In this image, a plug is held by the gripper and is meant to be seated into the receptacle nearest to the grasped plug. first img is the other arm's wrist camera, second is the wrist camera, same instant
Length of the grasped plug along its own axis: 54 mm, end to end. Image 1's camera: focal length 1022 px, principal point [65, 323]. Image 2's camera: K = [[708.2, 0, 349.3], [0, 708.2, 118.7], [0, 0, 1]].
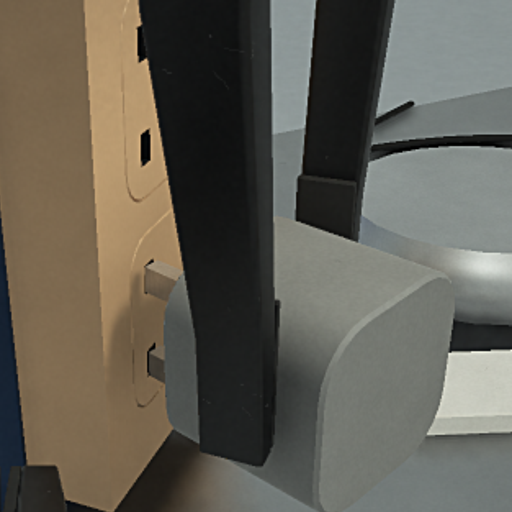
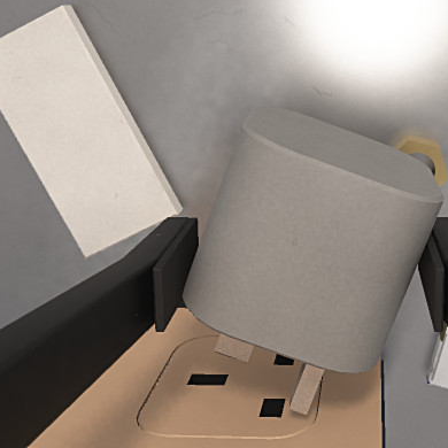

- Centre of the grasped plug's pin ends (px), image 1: [181, 302]
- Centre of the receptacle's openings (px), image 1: [166, 300]
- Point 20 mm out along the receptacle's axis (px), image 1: [247, 315]
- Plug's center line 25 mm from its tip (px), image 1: [268, 341]
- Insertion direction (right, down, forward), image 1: [-0.88, -0.18, 0.44]
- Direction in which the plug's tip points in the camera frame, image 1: [-0.66, -0.35, 0.66]
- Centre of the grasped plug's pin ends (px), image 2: [262, 364]
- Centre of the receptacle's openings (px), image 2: [239, 380]
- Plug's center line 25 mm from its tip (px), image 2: [299, 267]
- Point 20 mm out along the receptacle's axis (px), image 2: [236, 300]
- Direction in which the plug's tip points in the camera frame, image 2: [-0.35, 0.92, 0.15]
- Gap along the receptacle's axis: 6.3 mm
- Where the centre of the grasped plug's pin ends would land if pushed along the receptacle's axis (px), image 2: [263, 390]
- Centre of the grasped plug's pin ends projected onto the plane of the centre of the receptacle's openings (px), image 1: [155, 297]
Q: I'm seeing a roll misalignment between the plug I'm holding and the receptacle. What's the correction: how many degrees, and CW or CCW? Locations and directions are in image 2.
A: 2° CW
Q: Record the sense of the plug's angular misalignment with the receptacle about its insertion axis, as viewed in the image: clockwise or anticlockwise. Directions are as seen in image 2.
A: anticlockwise
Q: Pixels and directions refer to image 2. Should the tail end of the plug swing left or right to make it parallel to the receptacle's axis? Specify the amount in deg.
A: Left, 20°
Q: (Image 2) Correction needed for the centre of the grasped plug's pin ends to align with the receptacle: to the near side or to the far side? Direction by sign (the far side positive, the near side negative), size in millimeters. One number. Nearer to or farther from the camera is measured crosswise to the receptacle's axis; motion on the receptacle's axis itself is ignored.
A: 5.2
